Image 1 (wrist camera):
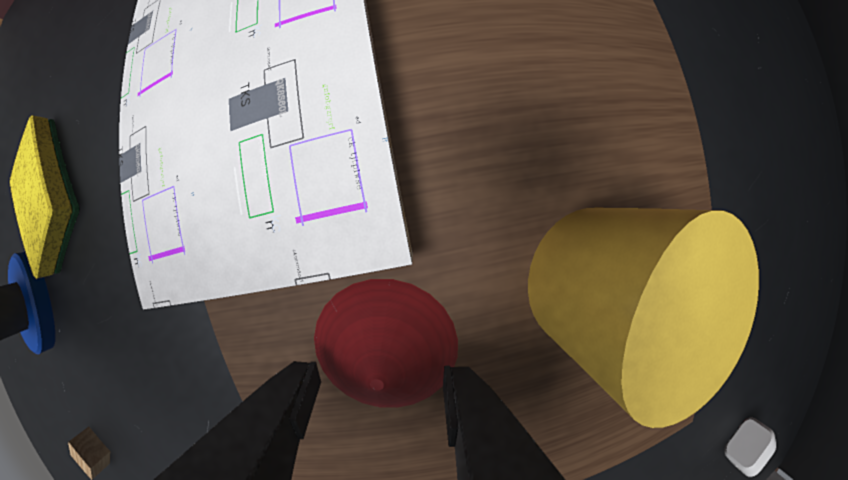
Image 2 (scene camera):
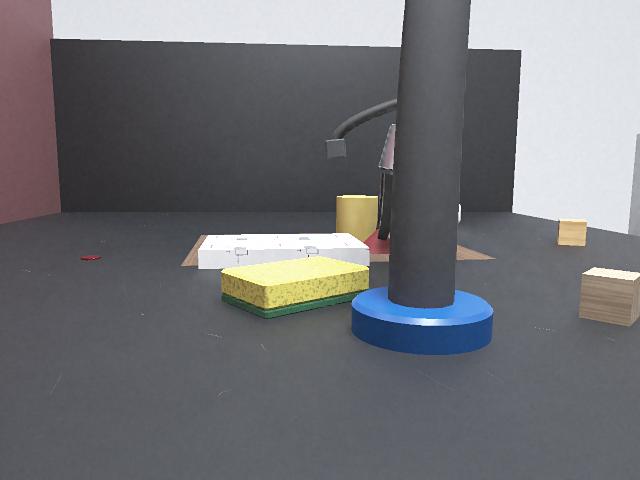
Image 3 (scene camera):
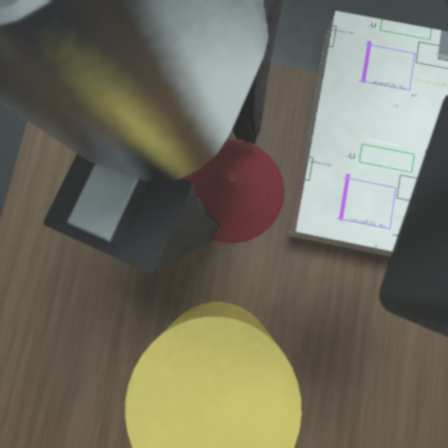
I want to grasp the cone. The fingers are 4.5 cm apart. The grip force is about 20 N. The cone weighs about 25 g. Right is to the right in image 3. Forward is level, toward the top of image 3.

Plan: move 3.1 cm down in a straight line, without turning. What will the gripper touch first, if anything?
The cone
